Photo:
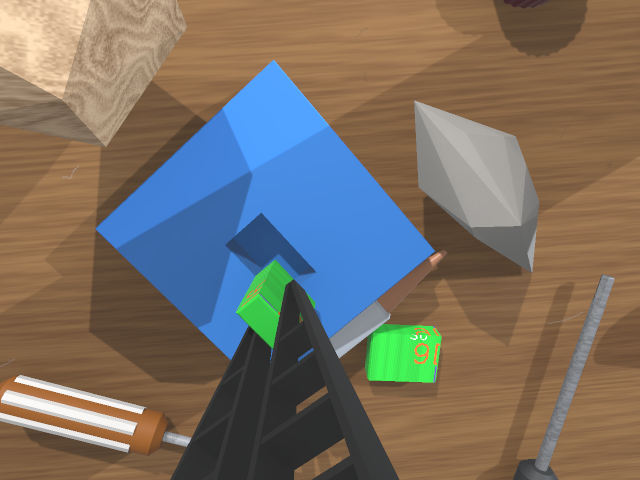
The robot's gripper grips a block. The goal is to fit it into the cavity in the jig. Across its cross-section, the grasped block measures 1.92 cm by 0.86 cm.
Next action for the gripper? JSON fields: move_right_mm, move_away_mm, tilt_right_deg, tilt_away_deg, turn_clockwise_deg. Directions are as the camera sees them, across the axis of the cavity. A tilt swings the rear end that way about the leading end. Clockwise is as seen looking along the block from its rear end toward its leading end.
{"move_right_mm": -6.4, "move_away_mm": -8.1, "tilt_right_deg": 5, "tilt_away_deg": -6, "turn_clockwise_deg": 0}
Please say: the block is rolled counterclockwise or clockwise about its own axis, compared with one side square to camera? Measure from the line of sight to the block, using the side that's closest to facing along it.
clockwise
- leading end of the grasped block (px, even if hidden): (286, 288)
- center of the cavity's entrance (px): (271, 258)
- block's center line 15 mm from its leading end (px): (278, 309)
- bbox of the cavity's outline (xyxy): [224, 212, 316, 302]
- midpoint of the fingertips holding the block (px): (280, 298)
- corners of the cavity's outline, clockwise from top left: (224, 244), (261, 212), (316, 272), (280, 302)
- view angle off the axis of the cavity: 16°
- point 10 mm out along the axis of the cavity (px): (268, 267)
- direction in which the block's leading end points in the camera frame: [0.08, -0.31, 0.95]
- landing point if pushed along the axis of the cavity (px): (286, 285)
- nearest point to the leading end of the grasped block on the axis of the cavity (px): (270, 261)
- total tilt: 8°
